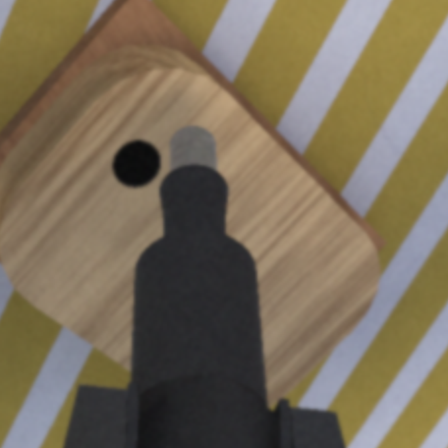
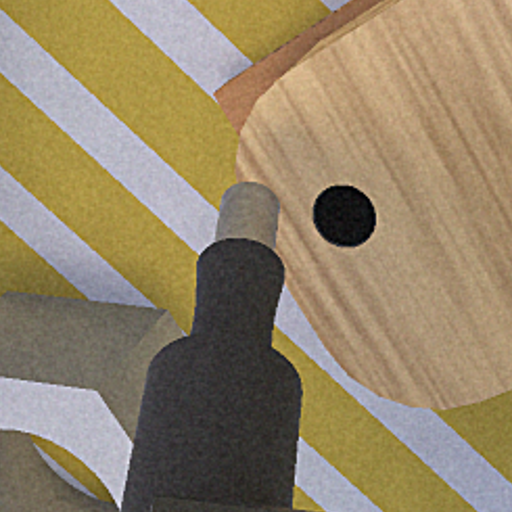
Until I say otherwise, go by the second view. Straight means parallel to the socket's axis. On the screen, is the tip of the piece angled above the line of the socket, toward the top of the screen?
Yes
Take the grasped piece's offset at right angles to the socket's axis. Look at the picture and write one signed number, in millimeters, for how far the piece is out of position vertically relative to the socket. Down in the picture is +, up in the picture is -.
-4.8 mm
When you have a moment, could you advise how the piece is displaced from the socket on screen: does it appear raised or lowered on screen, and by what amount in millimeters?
Raised, 4.8 mm
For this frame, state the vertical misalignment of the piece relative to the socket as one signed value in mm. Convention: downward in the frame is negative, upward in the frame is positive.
+4.8 mm
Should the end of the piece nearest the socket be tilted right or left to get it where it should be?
right
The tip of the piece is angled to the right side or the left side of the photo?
It is angled to the left side.
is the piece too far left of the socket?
yes
